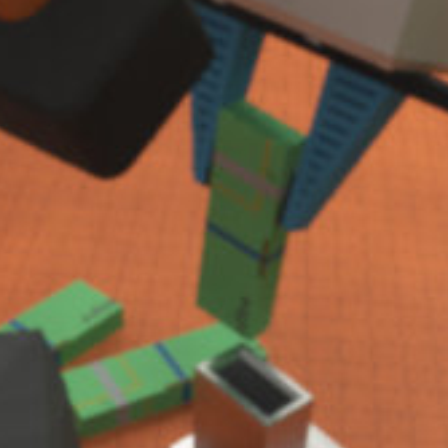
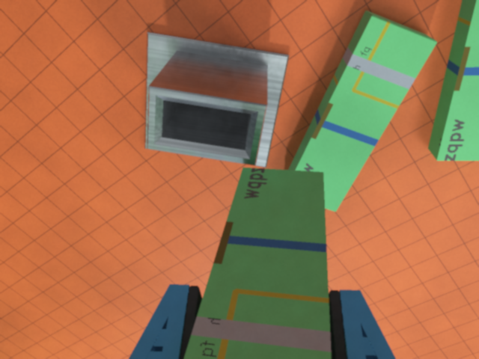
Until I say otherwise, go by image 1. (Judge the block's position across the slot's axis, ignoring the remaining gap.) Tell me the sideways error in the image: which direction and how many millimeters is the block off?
Left, 9.7 mm
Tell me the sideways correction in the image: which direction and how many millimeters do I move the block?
Right, 9.7 mm
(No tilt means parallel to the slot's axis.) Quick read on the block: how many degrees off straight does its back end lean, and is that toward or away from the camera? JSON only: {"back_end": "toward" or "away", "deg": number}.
{"back_end": "toward", "deg": 4}
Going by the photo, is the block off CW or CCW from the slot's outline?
It's off 9° CCW.
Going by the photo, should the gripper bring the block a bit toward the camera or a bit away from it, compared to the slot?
A bit toward the camera, 30.1 mm.
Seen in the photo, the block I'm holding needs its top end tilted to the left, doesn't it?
Yes
